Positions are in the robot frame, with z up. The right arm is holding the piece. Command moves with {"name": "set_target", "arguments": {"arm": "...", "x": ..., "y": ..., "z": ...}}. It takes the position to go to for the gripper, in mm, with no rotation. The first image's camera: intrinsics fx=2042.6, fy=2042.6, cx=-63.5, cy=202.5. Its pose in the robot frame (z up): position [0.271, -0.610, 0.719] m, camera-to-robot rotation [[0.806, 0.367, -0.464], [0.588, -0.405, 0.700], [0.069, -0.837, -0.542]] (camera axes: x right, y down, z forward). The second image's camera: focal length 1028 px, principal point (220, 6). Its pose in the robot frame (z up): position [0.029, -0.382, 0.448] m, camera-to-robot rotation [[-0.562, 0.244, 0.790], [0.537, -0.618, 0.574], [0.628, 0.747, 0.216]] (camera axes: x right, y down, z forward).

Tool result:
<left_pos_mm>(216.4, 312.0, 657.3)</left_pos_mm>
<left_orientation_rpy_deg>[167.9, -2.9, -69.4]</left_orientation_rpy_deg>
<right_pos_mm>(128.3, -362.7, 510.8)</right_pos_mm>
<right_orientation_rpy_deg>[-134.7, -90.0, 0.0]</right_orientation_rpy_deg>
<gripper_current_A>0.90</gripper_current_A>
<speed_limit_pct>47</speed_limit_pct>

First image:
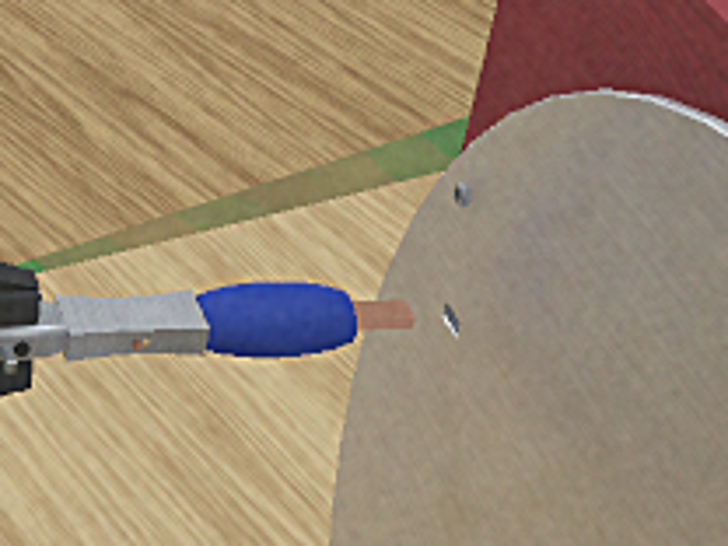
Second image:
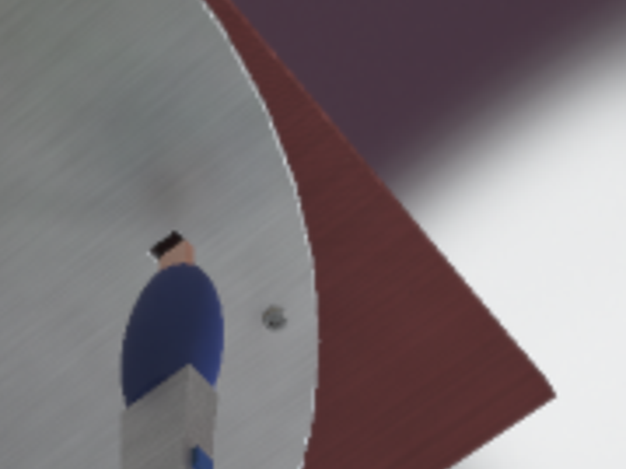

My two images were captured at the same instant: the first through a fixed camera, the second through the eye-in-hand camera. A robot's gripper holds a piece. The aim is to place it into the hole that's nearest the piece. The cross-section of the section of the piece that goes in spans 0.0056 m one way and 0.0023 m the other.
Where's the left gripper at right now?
(216.4, 312.0, 657.3)

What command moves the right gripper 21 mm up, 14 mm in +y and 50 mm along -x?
{"name": "set_target", "arguments": {"arm": "right", "x": 78.3, "y": -348.7, "z": 531.8}}
